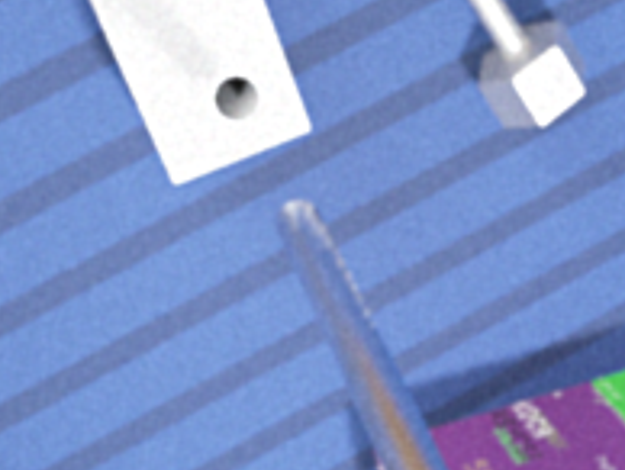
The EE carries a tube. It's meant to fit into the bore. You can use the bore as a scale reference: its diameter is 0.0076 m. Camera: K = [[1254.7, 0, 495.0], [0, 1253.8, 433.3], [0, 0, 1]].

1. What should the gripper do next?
Tilt the tube's back end 11° up in the image, pivoting on its tip. Shift the tube 1.2 mm left and 7.9 mm up in the image. Then push it straight in.
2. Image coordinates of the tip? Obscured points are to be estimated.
[297, 220]
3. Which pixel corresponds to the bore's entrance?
[236, 98]
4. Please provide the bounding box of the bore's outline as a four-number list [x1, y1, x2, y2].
[212, 74, 260, 122]
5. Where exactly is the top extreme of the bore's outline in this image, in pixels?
[234, 74]
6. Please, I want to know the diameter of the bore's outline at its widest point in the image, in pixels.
48 px
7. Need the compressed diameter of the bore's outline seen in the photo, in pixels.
47 px
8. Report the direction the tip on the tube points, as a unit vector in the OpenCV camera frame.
[-0.36, -0.64, 0.68]
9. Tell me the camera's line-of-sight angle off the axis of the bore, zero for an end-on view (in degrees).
19°
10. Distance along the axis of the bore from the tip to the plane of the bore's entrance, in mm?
33.6 mm
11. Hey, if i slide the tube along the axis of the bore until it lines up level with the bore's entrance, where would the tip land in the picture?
[249, 146]
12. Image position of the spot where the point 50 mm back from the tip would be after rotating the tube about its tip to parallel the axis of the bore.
[402, 384]
